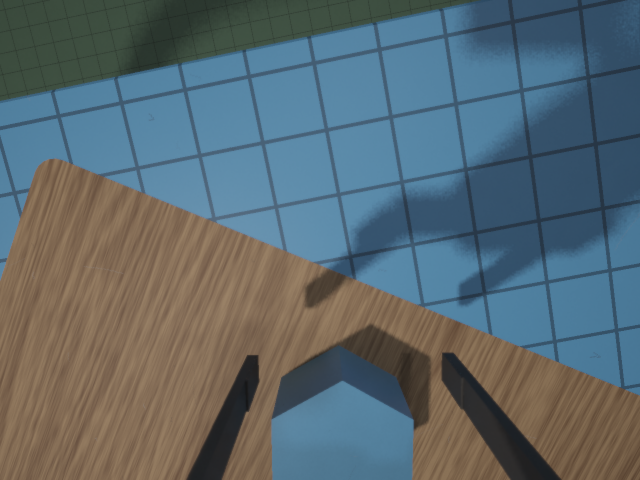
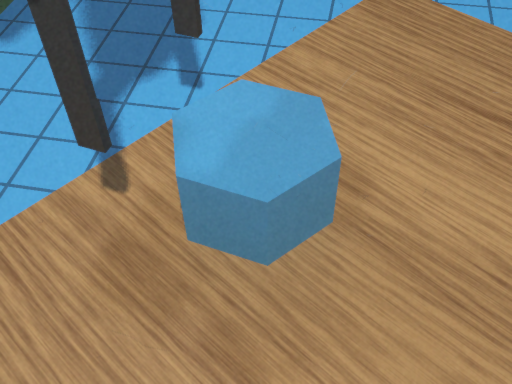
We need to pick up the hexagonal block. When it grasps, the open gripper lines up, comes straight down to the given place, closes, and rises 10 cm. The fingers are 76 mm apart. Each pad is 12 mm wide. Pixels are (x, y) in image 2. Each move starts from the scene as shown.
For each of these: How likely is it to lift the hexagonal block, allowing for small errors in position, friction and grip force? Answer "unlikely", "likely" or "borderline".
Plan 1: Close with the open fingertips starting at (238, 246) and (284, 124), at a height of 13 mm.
likely
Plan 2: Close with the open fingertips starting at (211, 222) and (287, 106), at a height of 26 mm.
likely
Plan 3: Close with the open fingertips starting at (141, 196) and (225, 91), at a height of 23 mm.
unlikely
